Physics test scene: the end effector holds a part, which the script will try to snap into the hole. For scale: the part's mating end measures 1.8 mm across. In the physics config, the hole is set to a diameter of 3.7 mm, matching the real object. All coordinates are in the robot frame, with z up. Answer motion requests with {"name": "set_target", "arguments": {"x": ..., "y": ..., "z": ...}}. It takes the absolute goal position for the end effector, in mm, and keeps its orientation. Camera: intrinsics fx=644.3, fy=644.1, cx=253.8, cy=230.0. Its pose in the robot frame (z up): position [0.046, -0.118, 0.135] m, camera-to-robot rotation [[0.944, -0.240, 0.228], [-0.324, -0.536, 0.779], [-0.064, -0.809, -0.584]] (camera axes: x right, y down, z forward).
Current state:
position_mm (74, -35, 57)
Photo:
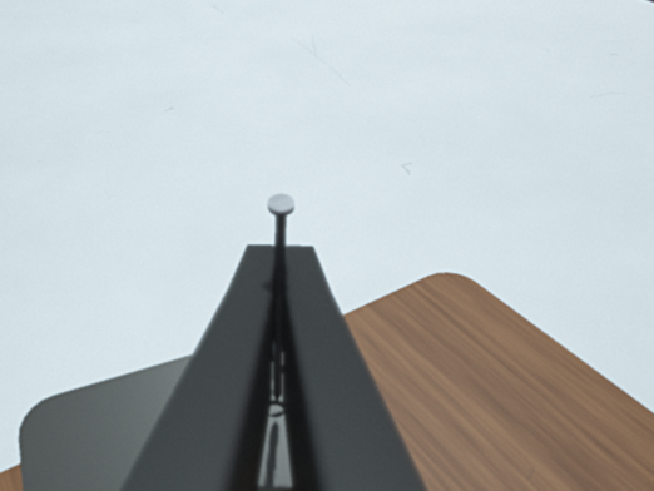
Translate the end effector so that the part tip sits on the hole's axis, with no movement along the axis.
{"name": "set_target", "arguments": {"x": 74, "y": -34, "z": 57}}

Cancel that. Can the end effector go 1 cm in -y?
{"name": "set_target", "arguments": {"x": 74, "y": -45, "z": 57}}
